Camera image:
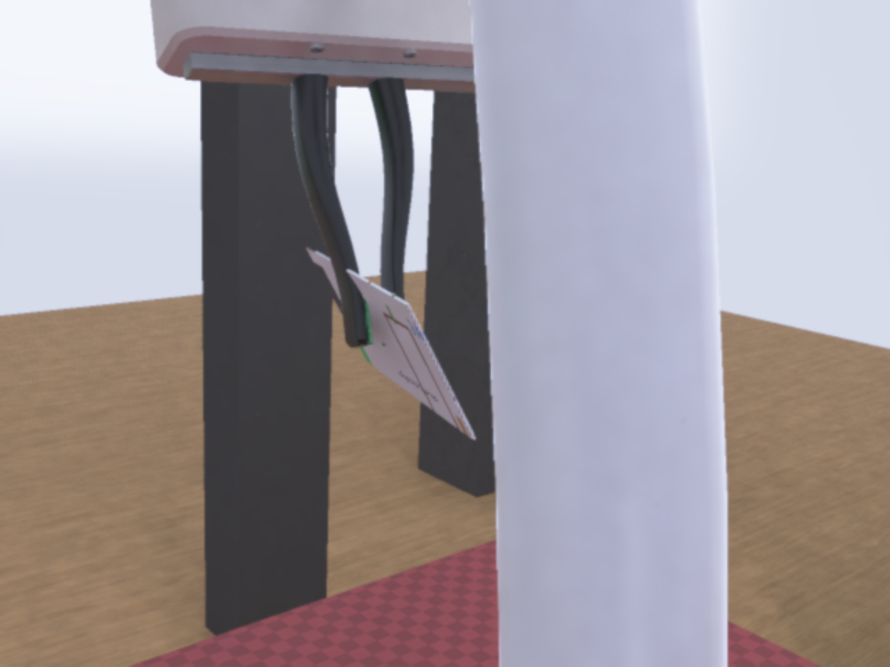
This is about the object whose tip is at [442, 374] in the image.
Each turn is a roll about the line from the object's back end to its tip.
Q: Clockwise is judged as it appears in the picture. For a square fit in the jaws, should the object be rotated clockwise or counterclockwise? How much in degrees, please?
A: clockwise, 30.0 degrees

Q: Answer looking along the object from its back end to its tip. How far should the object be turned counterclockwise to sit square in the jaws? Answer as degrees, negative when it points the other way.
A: +30.0

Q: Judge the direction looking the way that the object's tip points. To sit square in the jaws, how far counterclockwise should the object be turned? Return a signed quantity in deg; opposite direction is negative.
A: +30.0
